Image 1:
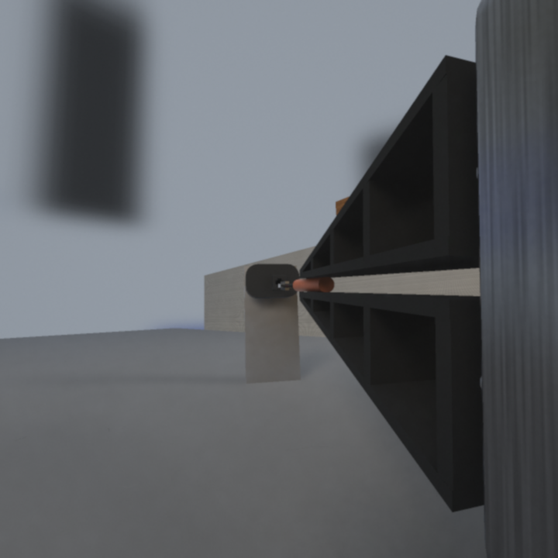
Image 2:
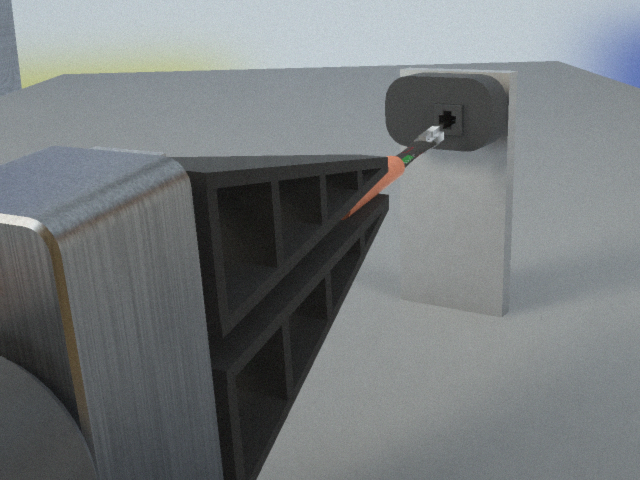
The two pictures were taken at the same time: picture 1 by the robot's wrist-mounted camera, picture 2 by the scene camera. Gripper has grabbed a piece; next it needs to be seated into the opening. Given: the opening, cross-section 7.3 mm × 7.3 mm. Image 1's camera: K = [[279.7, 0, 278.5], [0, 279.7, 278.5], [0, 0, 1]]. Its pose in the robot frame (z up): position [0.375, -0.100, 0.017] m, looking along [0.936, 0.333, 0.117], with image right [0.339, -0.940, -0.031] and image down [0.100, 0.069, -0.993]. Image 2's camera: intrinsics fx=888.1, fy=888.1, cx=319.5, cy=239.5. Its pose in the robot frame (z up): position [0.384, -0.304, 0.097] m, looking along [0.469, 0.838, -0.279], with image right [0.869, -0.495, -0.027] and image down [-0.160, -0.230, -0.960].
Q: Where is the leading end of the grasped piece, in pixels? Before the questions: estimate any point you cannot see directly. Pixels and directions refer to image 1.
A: x=282, y=285
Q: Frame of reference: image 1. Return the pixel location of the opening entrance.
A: x=279, y=282
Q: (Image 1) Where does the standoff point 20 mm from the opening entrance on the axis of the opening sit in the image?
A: x=283, y=279
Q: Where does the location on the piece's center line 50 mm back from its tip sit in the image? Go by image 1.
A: x=301, y=285
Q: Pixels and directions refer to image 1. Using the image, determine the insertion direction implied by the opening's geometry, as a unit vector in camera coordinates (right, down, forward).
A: [-0.14, 0.12, 0.98]
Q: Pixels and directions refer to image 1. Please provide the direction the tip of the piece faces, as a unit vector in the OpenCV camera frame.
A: [-0.24, 0.03, 0.97]
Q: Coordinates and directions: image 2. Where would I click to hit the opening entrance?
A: x=447, y=120
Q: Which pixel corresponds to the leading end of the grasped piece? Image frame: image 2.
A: x=436, y=134
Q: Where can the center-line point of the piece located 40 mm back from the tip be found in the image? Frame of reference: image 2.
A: x=398, y=162
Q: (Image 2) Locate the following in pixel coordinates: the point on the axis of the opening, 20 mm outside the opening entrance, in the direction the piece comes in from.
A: x=425, y=127
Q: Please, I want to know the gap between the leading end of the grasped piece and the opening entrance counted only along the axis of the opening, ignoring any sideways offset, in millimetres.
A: 11 mm
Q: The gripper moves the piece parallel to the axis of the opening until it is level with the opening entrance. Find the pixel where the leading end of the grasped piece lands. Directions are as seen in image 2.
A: x=447, y=130
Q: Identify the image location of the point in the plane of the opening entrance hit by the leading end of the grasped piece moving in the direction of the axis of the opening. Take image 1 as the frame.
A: x=280, y=287
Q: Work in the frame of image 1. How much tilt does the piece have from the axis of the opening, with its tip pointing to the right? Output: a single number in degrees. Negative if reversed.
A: -6
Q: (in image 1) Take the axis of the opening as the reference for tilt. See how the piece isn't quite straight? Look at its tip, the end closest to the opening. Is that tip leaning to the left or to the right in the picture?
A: Left
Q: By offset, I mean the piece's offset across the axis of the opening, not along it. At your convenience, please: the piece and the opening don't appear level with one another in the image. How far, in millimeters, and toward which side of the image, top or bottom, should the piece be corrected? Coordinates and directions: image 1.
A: Toward the top, 4 mm
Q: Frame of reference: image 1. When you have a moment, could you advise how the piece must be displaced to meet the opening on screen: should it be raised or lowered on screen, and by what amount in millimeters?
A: Raised, 4 mm
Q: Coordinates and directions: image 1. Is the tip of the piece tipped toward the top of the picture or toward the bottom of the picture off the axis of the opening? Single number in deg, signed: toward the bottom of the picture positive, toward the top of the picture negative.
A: -5
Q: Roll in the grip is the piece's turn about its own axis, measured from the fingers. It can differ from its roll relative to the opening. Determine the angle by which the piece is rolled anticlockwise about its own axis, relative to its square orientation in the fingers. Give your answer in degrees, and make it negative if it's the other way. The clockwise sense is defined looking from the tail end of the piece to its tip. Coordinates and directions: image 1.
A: 0
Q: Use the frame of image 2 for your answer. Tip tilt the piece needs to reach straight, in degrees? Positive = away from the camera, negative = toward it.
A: -3°
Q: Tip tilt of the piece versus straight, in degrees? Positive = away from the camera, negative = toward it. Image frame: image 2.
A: +3°
